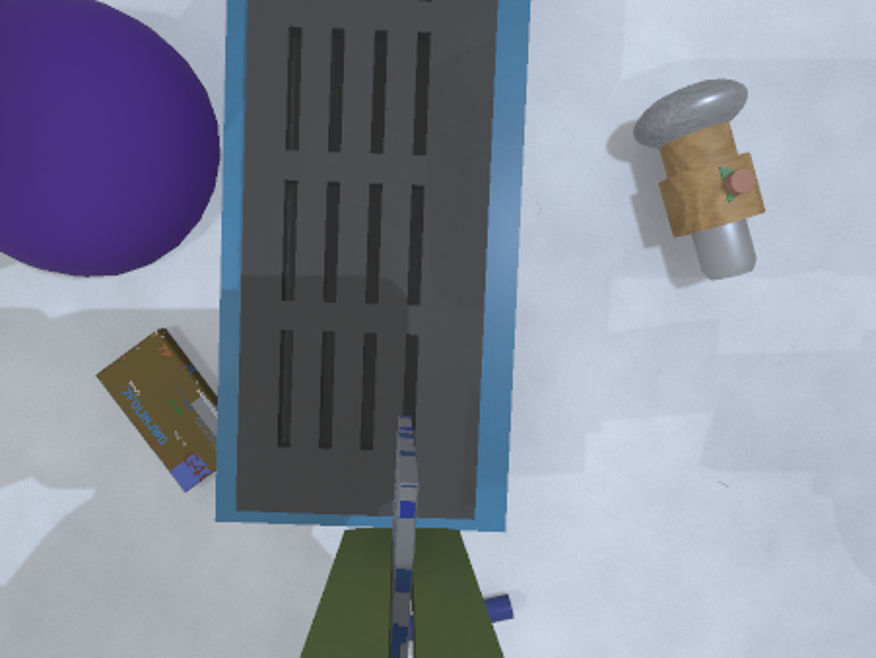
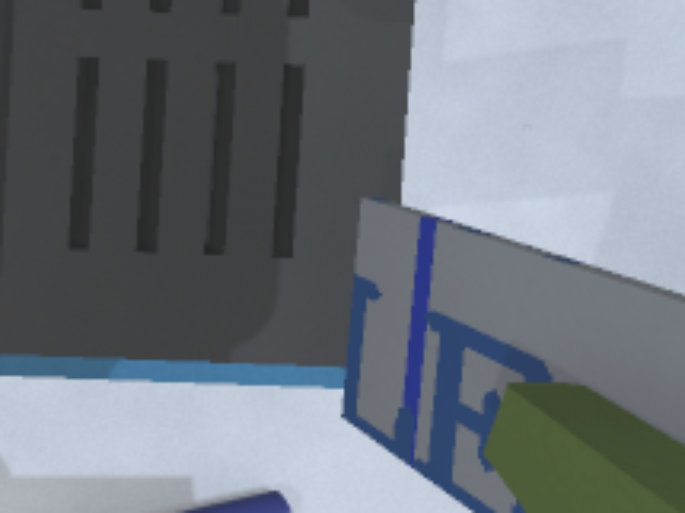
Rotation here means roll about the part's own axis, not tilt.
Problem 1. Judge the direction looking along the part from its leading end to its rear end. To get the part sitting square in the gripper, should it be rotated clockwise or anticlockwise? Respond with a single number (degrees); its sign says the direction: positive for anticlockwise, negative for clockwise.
-3.4

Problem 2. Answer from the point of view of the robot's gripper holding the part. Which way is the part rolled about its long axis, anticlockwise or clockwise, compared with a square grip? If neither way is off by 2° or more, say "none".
clockwise

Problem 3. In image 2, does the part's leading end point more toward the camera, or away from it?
away

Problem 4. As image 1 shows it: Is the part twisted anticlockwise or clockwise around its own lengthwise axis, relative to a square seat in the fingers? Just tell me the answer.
clockwise

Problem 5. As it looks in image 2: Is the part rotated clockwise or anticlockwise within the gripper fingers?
clockwise
